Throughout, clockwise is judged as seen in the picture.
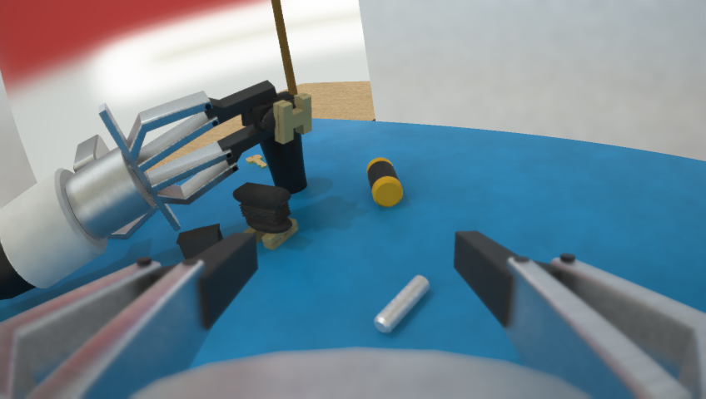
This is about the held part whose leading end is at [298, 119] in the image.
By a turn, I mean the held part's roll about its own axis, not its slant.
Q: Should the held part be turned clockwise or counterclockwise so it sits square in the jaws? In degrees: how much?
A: 16° counterclockwise
